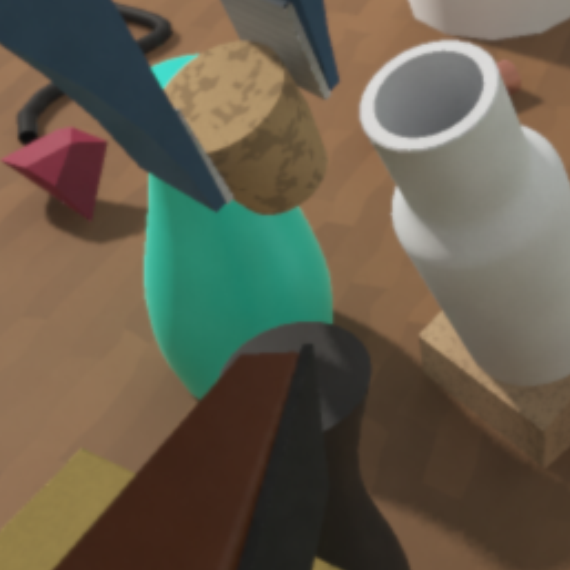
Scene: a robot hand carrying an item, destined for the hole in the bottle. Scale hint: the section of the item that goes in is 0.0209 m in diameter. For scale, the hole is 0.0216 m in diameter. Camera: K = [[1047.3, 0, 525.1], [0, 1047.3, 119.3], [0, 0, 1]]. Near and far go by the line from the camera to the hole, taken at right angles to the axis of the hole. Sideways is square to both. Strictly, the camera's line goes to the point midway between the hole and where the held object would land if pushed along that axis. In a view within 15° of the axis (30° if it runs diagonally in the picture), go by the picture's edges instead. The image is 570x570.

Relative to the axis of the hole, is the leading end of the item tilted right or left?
Right

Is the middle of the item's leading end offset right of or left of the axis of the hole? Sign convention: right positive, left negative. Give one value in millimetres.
-29.4

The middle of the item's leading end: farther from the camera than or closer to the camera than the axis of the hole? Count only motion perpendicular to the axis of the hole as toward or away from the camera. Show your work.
Leading end at (282, 173), hole at (428, 92)
Gap along the axis ≈ 7.6 mm
Pushed straight in, it lands at (301, 199)
Its miss has a component of 28.7 px closer to the camera
Scale that way ≈ 3.87 px/mm
Offset = 28.7 / 3.87 = 7.4 mm
Final answer: Closer

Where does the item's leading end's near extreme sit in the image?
(298, 205)

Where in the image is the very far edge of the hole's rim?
(406, 61)

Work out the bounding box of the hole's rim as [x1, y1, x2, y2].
[373, 50, 483, 138]

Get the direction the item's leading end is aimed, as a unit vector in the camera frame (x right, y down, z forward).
[0.27, 0.59, 0.76]

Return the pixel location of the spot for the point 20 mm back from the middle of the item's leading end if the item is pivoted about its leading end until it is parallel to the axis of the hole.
(229, 97)

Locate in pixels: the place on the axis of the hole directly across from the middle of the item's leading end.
(414, 65)

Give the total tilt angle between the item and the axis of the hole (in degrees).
3°
